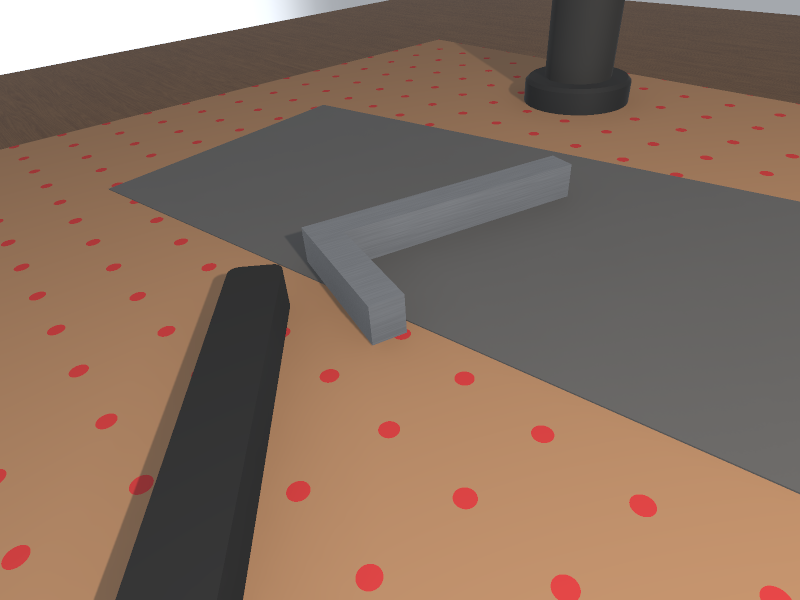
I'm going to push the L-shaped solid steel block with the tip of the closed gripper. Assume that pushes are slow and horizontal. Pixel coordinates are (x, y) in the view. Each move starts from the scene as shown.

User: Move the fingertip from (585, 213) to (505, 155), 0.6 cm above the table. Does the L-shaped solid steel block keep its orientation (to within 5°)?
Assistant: No.

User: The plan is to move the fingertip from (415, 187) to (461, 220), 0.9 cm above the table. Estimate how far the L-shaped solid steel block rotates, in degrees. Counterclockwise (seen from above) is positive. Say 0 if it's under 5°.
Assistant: -15

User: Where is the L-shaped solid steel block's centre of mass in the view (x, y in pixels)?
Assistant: (424, 228)
